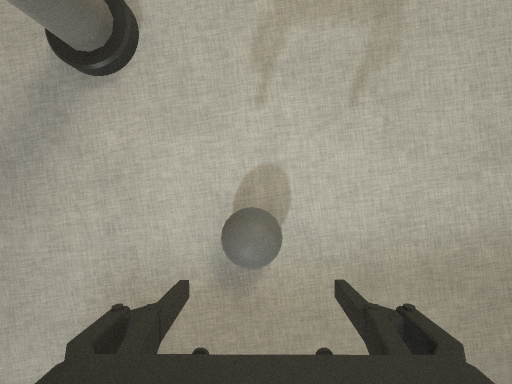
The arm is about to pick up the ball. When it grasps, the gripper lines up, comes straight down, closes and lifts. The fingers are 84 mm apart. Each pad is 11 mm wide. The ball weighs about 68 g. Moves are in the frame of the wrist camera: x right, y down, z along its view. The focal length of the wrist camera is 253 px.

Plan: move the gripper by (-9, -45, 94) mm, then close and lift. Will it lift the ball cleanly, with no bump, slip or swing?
No.

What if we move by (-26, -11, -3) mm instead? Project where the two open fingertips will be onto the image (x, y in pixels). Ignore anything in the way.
(143, 271) and (290, 271)

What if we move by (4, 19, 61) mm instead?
(214, 283) and (316, 283)

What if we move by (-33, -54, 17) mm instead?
(144, 194) and (274, 193)

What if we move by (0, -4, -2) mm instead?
(188, 283) and (335, 282)

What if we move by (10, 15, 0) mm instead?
(206, 315) and (351, 315)

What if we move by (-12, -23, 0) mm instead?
(168, 248) and (313, 248)

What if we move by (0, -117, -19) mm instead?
(179, 71) and (346, 68)

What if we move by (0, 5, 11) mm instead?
(193, 289) and (329, 289)
